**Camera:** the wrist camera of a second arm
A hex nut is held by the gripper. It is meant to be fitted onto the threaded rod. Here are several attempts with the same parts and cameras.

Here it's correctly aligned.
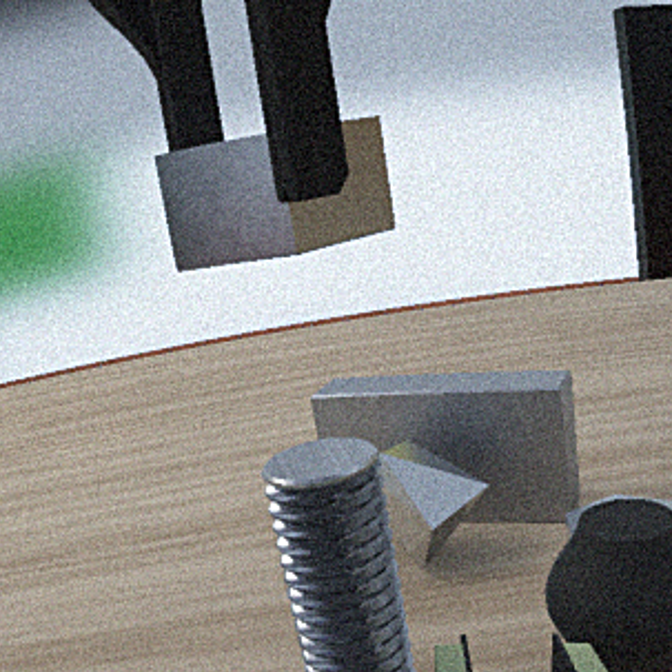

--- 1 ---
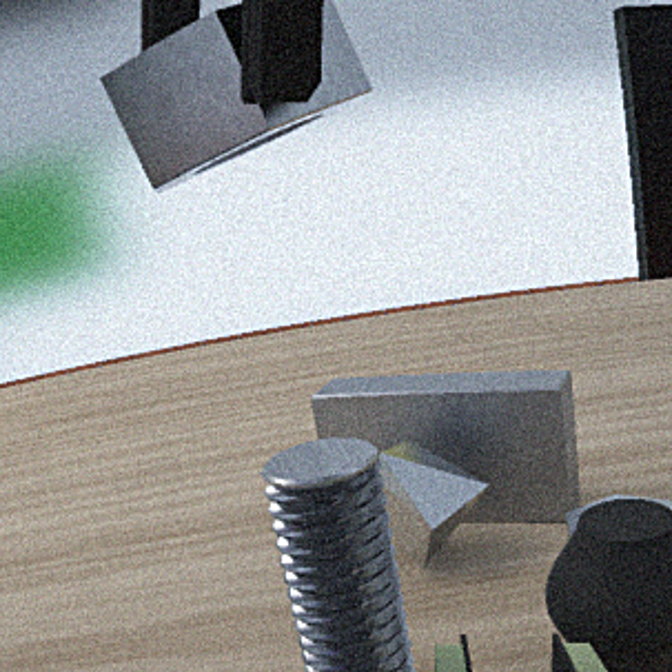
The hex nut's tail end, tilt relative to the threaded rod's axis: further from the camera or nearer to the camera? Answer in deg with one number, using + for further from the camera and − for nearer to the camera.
3
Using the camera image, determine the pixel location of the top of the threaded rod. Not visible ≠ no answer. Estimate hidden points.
(318, 457)
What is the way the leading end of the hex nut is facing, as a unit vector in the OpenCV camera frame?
[0.39, 0.82, 0.42]

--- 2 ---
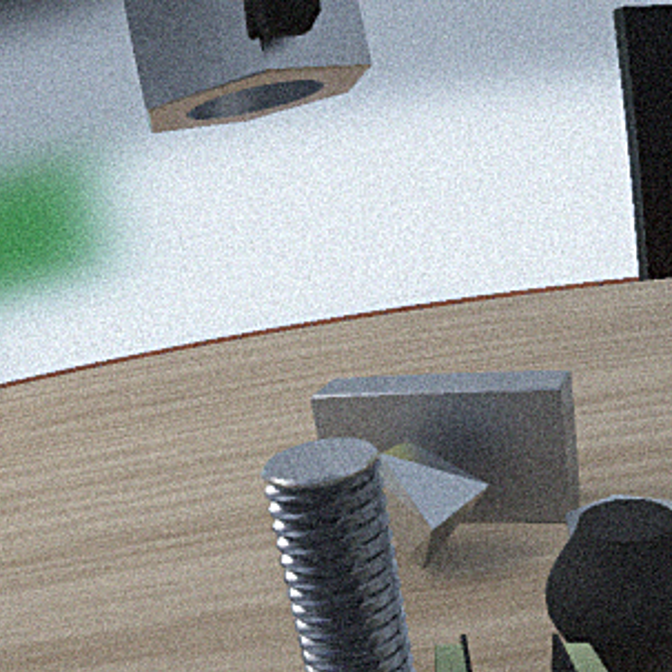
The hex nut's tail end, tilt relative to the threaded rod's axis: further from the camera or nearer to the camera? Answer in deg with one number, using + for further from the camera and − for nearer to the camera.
8
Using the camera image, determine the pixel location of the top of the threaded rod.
(318, 457)
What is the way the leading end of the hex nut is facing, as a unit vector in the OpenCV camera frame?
[0.20, 0.92, 0.33]

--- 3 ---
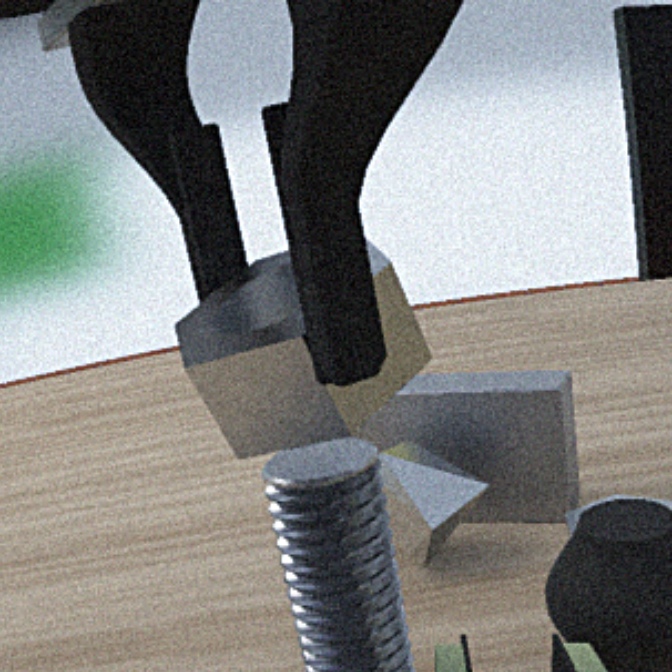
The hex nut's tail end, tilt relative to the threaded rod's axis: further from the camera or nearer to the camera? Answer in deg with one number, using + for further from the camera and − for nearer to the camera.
-12
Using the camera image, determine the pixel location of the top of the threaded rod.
(318, 457)
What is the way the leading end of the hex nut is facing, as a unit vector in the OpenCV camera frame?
[0.35, 0.69, 0.63]

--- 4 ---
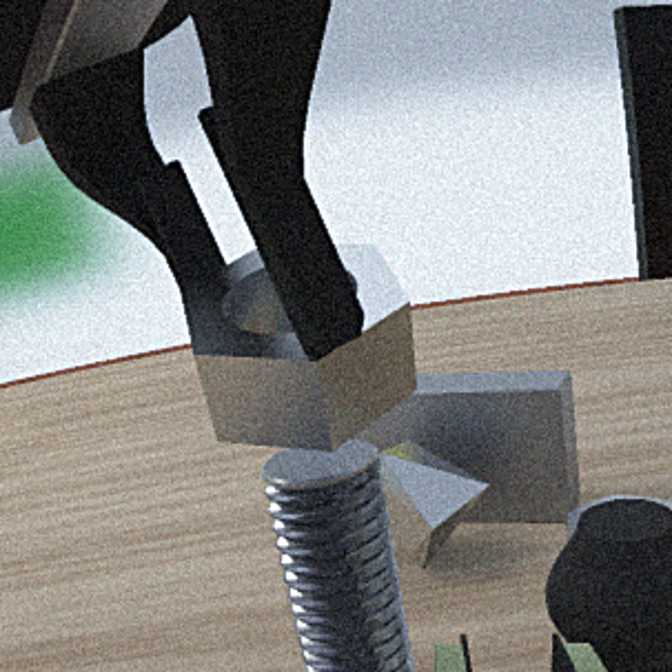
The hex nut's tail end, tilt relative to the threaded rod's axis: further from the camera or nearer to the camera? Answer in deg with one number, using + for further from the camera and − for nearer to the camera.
-22
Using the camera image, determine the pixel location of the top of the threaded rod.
(318, 457)
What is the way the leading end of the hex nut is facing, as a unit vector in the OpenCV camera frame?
[0.06, 0.66, 0.75]

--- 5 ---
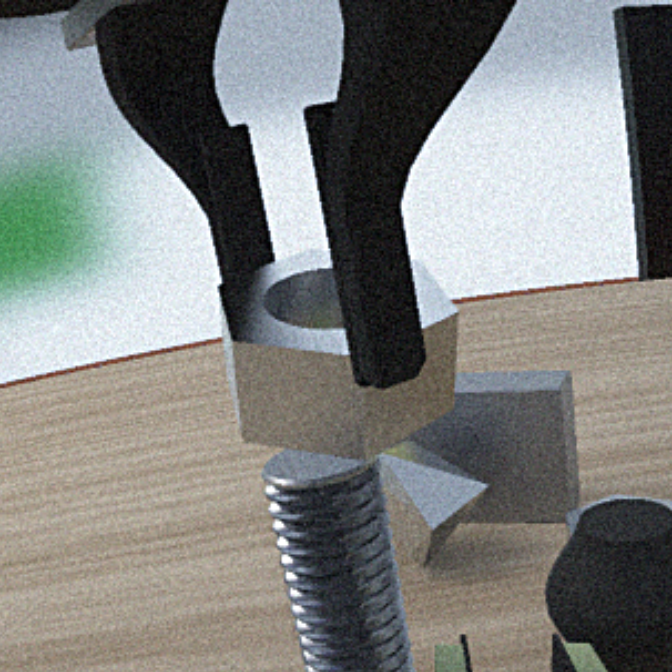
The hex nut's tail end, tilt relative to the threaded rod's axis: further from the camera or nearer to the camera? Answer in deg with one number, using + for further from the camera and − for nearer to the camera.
-16
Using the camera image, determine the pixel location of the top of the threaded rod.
(318, 457)
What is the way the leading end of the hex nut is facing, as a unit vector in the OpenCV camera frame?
[-0.02, 0.74, 0.67]

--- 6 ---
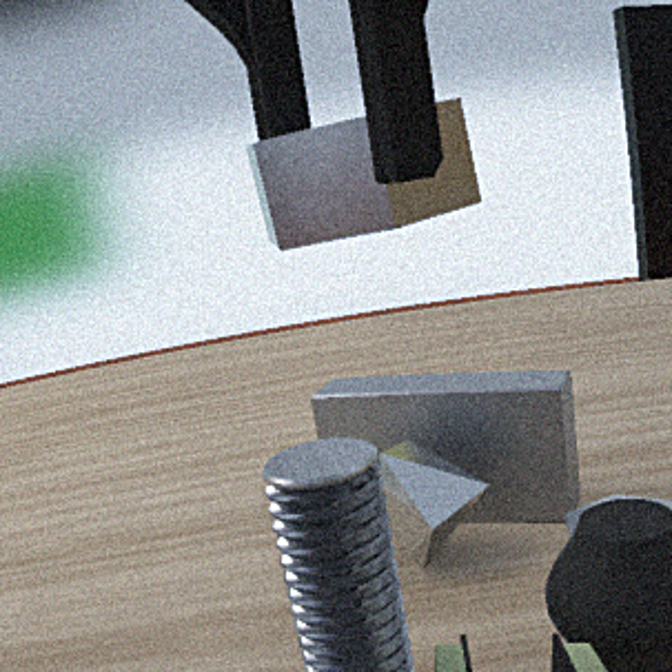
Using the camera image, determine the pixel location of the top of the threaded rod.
(318, 457)
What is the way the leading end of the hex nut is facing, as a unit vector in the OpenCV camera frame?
[0.21, 0.87, 0.45]

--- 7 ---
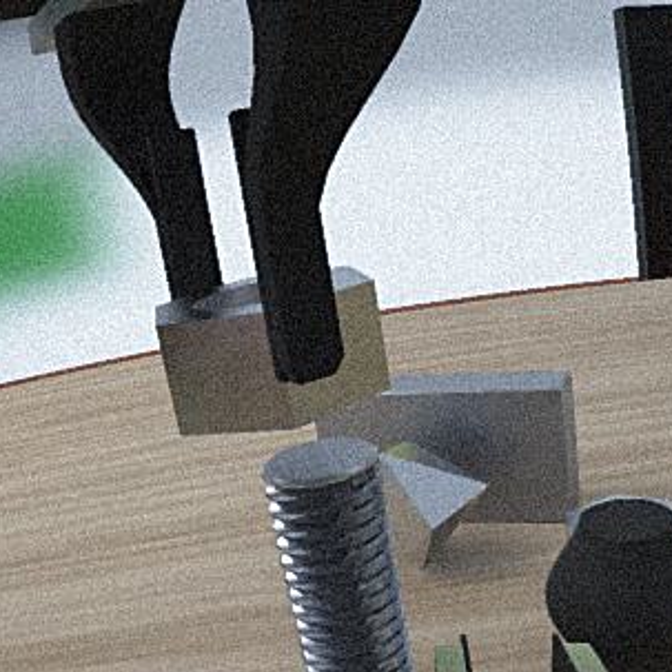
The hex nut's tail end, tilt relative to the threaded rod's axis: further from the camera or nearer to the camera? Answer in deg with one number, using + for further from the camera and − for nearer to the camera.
0
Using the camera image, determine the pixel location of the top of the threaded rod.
(318, 457)
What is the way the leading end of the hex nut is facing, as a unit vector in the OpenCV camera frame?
[0.14, 0.88, 0.45]
